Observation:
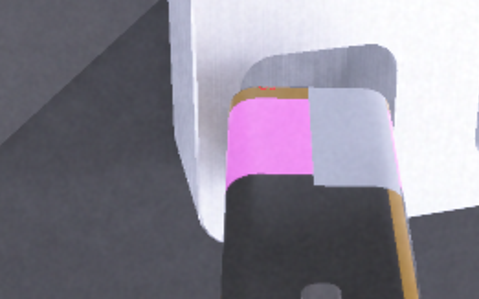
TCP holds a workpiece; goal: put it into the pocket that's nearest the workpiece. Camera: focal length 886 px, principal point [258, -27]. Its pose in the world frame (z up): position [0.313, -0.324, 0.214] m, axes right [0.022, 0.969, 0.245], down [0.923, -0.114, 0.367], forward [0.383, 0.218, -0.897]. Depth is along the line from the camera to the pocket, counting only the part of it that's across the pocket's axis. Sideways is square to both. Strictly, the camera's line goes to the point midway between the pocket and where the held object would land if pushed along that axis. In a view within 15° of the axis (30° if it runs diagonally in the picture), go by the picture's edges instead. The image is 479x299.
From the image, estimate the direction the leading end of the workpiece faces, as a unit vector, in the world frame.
[-0.21, 0.25, -0.95]
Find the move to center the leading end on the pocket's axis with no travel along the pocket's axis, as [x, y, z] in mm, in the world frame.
[1.6, 6.1, 0.0]
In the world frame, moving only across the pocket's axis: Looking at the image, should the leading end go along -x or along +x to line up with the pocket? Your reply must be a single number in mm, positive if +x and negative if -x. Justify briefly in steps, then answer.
Move right ≈ 4.8 mm, along [-0.42, 0.91, 0.00]
Move to the far side ≈ 4.0 mm, along [0.91, 0.42, 0.00]
x: 4.8 × -0.42 + 4.0 × 0.91 = 1.6 mm
=> 1.6
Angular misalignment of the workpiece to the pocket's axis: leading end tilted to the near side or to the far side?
near side
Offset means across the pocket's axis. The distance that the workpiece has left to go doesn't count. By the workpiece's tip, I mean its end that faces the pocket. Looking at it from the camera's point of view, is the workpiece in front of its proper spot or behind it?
front
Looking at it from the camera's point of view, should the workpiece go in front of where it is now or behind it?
behind
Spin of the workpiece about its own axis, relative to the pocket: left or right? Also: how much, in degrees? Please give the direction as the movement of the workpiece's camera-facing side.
0 degrees
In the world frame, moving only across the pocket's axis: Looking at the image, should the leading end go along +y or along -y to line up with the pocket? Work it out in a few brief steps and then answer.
Move right ≈ 4.8 mm, along [-0.42, 0.91, 0.00]
Move to the far side ≈ 4.0 mm, along [0.91, 0.42, 0.00]
y: 4.8 × 0.91 + 4.0 × 0.42 = 6.0 mm
=> +y
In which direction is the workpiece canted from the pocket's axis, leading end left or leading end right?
right
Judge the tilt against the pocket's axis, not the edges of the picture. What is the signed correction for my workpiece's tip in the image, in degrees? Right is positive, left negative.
-18°
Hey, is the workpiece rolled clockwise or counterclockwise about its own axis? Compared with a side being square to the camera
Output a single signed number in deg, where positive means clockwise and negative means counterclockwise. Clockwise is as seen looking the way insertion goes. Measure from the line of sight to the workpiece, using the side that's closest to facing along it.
5
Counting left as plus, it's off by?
4.8 mm
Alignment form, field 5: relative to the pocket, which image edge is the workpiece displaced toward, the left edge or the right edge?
Left edge
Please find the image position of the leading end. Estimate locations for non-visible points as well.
[306, 142]
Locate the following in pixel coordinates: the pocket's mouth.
[319, 121]
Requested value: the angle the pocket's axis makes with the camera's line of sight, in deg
36
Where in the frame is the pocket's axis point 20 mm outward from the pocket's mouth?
[349, 172]
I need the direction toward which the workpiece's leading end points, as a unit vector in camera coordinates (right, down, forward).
[0.00, -0.57, 0.82]
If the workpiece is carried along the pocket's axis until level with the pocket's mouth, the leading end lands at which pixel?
[293, 119]
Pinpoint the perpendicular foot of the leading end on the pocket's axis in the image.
[333, 144]
